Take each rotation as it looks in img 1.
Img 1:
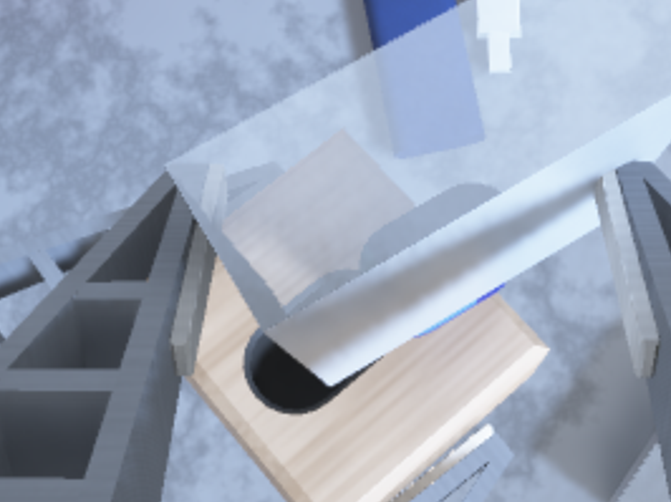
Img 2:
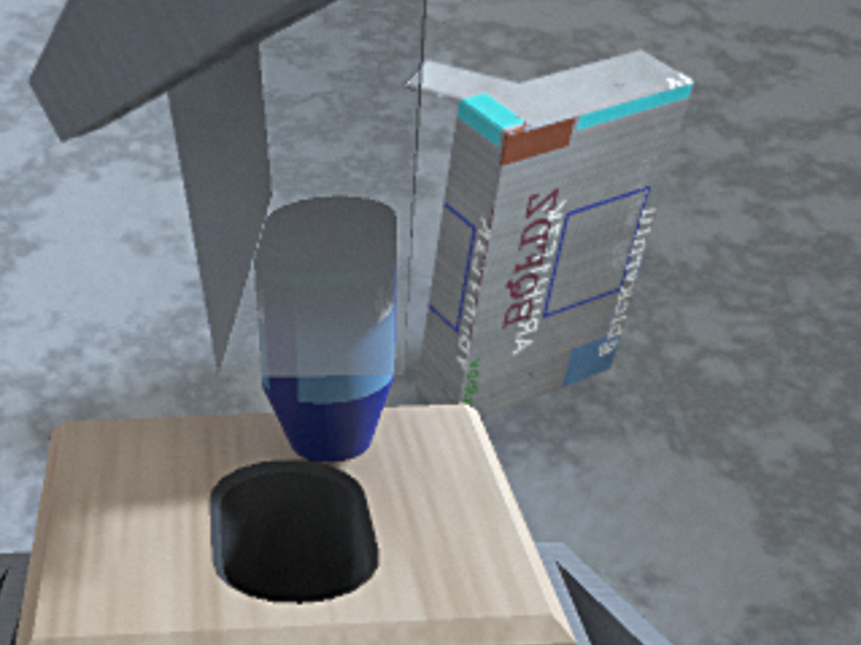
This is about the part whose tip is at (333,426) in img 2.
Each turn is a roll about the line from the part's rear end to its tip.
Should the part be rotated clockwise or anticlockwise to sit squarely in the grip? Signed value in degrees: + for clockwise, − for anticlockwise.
31.6
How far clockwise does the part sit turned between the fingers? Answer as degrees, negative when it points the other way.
-31.6
